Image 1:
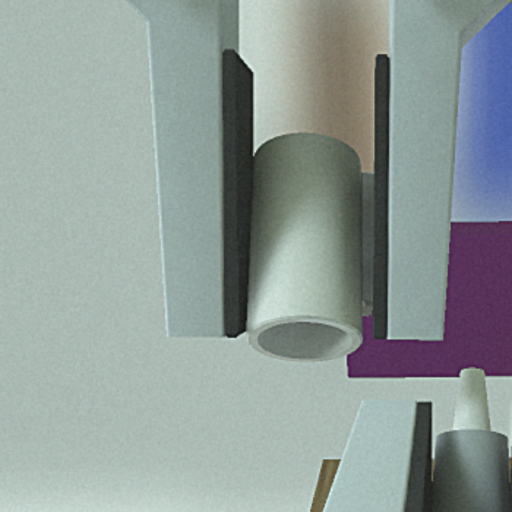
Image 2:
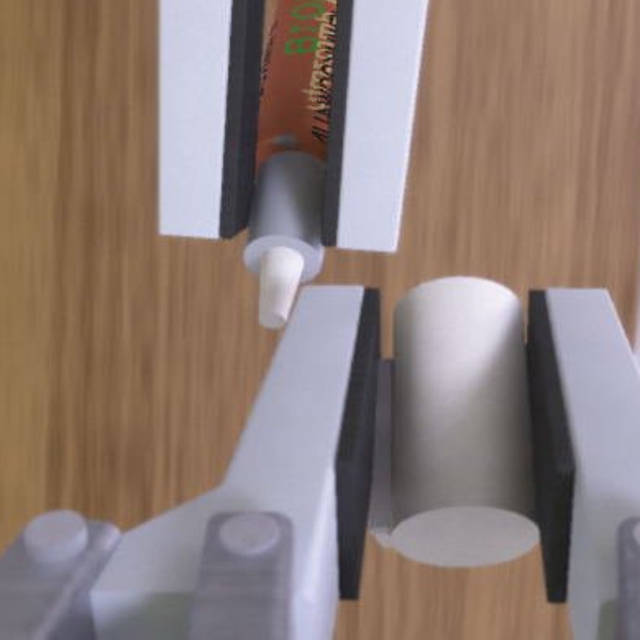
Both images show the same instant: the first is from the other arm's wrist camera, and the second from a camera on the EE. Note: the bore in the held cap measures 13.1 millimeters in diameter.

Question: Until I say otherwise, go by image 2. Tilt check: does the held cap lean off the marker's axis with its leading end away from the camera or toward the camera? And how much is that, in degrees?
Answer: Toward, 2.3°
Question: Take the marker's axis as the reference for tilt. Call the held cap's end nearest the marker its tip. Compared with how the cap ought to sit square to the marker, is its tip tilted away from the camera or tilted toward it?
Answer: Toward it
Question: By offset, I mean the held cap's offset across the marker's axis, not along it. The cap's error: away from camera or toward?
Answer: Toward the camera.
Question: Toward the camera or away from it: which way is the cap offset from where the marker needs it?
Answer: Toward
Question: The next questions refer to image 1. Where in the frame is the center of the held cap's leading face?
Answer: (304, 341)
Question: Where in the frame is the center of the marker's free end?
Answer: (472, 372)
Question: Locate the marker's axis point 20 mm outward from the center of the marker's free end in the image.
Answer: (473, 247)
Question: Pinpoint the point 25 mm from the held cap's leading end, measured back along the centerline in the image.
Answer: (307, 187)
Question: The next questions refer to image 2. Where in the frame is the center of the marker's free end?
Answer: (272, 320)
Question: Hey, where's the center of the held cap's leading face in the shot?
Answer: (458, 313)
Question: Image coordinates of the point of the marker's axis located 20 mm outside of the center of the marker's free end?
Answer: (248, 457)
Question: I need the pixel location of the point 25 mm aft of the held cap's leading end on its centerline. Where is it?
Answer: (464, 502)
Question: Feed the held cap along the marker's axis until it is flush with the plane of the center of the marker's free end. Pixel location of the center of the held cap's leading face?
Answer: (458, 301)
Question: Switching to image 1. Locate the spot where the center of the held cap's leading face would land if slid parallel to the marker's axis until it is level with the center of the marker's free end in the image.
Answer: (303, 353)
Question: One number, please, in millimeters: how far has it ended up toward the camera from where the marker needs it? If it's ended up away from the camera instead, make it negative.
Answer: +5.0 mm
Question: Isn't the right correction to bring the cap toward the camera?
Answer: No
